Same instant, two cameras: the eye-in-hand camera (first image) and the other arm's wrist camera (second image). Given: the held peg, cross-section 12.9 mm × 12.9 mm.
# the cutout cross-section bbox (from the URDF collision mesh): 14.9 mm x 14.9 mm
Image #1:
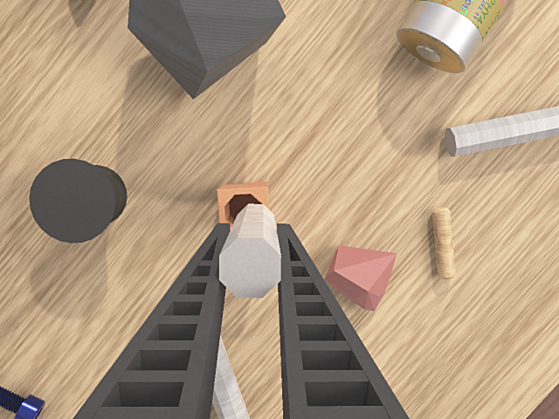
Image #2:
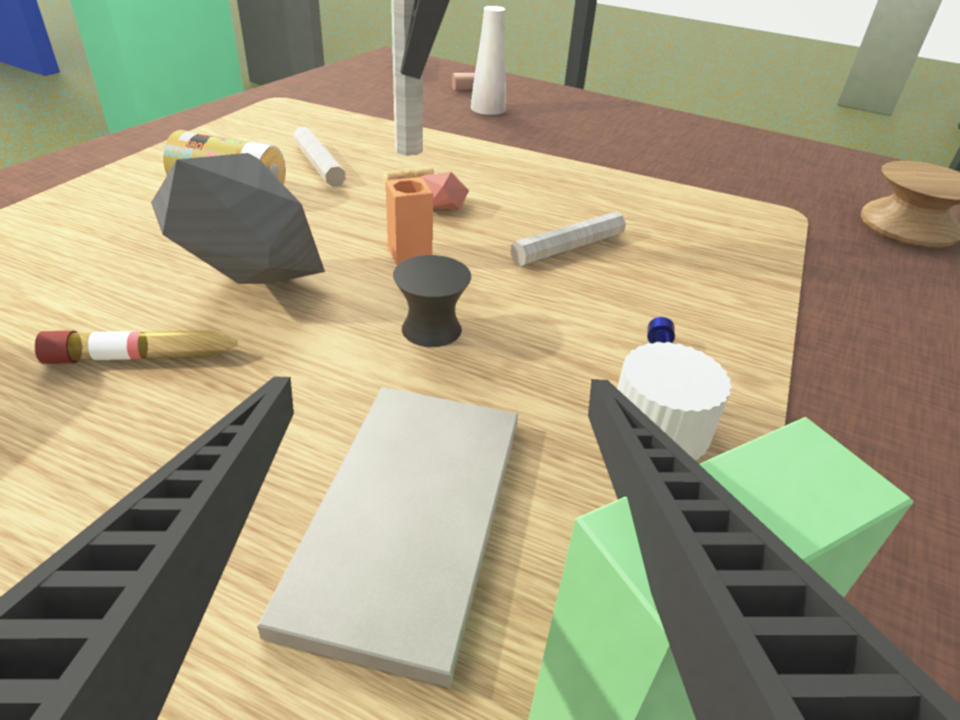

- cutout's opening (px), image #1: [243, 213]
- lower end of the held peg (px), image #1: [255, 222]
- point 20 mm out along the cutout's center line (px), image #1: [241, 220]
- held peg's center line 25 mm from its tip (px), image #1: [254, 232]
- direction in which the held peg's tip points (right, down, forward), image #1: [-0.03, -0.10, 0.99]
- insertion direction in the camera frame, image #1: [-0.03, -0.10, 0.99]
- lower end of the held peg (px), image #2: [409, 150]
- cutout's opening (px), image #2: [409, 186]
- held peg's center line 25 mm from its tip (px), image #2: [408, 98]
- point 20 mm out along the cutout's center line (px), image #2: [408, 147]
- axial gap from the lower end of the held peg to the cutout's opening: 17 mm
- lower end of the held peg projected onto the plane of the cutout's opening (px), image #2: [409, 182]
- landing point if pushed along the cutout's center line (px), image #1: [256, 216]
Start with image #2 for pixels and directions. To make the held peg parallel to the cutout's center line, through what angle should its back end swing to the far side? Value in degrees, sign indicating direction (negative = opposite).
0.0
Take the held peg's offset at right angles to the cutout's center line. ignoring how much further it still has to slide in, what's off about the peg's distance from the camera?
it's too far
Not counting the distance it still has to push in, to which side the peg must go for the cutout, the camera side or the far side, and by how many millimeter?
To the camera side, 5 mm.
